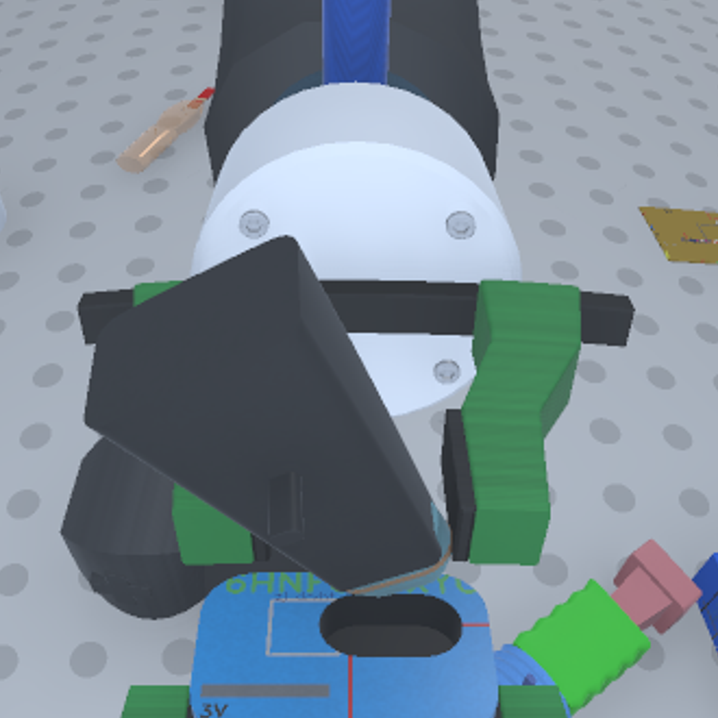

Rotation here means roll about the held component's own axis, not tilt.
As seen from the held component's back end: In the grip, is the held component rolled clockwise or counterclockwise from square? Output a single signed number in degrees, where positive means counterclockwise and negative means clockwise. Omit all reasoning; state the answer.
4
